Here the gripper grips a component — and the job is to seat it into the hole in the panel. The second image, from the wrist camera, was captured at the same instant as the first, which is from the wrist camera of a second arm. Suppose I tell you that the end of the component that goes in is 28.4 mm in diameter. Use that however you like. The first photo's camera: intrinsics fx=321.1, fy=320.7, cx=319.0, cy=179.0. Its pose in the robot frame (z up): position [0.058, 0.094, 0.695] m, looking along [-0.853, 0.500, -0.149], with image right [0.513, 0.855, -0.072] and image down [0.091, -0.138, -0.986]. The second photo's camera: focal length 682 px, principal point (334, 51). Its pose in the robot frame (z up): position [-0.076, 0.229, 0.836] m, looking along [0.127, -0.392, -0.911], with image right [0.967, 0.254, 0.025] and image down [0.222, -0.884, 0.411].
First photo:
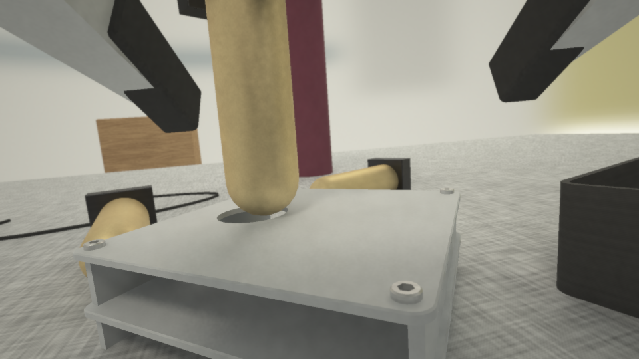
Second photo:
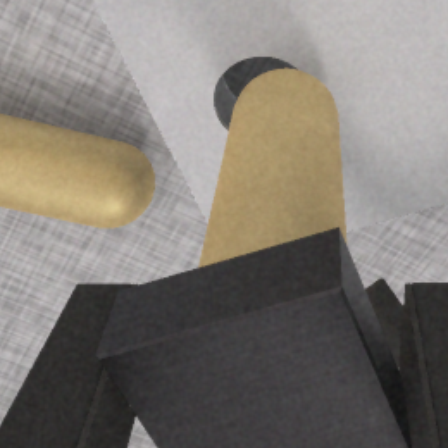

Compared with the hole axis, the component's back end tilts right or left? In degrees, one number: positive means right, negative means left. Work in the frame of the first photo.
0

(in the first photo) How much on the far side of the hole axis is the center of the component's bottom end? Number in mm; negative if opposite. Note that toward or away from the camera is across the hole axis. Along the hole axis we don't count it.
-4.8

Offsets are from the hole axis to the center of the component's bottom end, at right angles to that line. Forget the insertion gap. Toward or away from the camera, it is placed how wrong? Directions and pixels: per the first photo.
Too much toward the camera
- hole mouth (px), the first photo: (253, 213)
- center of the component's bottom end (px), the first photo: (266, 213)
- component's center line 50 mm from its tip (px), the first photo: (254, 85)
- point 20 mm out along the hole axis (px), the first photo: (247, 165)
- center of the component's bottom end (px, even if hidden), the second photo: (287, 96)
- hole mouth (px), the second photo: (263, 102)
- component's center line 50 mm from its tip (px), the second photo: (279, 204)
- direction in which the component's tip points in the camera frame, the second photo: [-0.03, -0.41, 0.91]
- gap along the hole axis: 0.2 mm
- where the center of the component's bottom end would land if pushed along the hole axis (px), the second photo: (287, 96)
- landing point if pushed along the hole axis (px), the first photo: (266, 214)

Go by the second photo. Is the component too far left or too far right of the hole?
right
